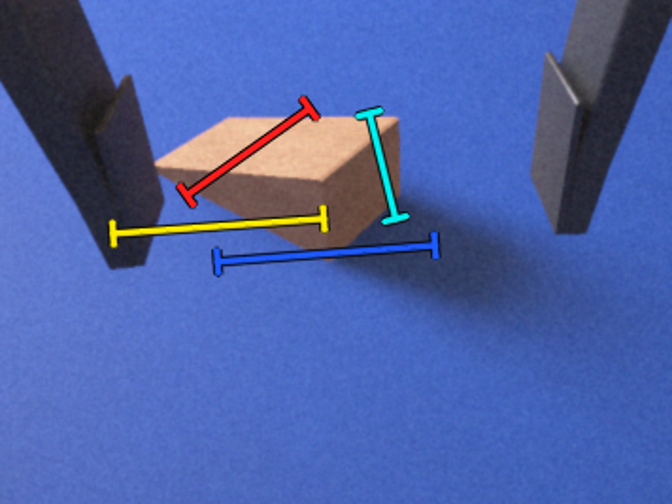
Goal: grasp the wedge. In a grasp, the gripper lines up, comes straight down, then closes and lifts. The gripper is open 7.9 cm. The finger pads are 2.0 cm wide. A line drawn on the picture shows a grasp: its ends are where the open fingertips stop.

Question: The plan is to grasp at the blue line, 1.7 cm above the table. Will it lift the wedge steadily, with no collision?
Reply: No
